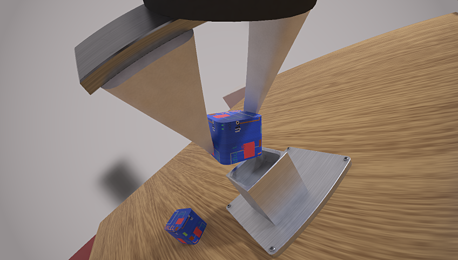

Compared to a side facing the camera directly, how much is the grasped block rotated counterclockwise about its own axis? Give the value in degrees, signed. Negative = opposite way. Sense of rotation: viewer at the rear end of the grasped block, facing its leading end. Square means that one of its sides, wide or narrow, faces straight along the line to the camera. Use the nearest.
27
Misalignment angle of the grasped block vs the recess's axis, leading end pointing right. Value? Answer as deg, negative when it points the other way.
-30
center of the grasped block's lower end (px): [234, 152]
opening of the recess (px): [253, 165]
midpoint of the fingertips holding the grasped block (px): [229, 129]
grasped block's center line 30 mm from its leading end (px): [232, 121]
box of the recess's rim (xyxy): [228, 148, 282, 187]
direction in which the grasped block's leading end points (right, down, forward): [0.06, 0.97, 0.25]
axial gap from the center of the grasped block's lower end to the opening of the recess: 24 mm
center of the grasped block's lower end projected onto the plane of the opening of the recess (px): [247, 170]
